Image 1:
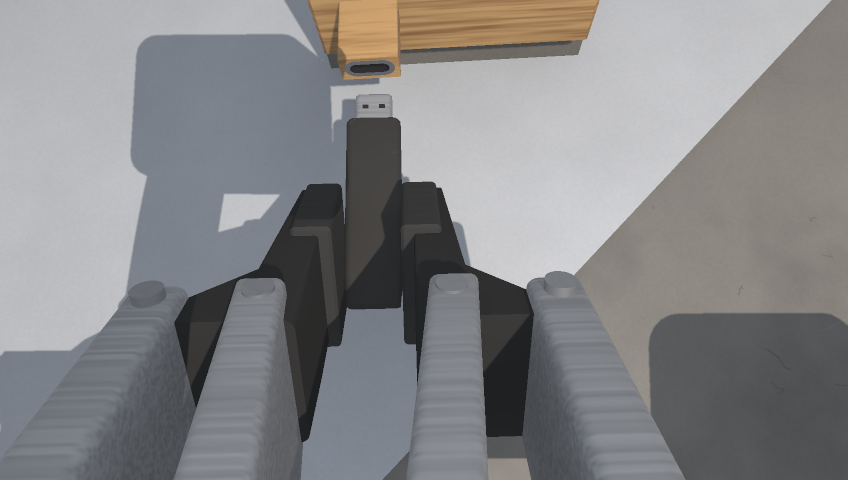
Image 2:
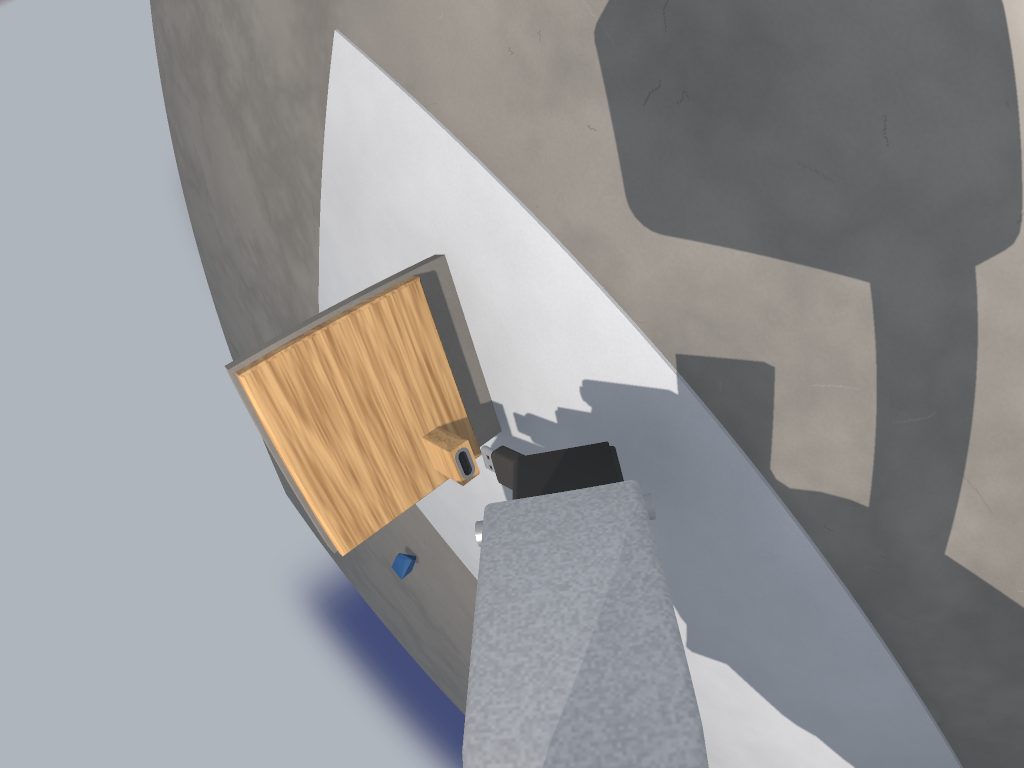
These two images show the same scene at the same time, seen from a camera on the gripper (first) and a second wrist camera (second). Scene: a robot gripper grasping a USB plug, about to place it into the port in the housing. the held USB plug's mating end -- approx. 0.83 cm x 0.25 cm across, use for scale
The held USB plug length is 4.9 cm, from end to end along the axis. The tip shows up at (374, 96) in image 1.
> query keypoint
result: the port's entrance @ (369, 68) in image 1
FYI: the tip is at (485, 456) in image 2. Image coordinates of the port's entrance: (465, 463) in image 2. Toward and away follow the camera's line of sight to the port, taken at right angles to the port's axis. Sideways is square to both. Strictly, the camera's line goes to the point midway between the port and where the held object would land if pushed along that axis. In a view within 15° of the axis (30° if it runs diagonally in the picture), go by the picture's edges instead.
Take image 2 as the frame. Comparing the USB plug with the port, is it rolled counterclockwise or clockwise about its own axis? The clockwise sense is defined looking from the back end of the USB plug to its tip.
Clockwise

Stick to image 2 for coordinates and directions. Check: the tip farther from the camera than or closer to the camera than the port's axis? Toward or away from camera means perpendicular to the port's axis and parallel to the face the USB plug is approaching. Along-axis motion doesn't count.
Farther

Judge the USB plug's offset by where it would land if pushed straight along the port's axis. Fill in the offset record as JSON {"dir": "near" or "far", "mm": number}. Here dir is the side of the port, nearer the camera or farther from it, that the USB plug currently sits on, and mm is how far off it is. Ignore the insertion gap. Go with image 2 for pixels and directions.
{"dir": "far", "mm": 2.8}

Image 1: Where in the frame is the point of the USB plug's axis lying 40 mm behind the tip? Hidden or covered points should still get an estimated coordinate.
(374, 264)

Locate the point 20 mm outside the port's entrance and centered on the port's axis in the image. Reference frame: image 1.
(369, 148)

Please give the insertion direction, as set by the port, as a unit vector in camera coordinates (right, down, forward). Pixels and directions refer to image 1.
[-0.03, -0.94, 0.33]

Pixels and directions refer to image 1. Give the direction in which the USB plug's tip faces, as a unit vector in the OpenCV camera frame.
[-0.03, -0.94, 0.33]

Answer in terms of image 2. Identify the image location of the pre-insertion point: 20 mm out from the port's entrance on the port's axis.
(508, 486)

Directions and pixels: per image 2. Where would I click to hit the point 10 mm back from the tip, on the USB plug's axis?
(507, 467)

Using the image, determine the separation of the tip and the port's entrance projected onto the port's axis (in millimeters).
3.8 mm

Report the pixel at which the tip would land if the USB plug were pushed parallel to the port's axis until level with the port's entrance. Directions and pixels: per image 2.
(478, 453)

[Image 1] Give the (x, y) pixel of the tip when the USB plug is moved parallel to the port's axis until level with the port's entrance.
(374, 82)

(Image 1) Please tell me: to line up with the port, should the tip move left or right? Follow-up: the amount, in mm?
Left, 1.0 mm
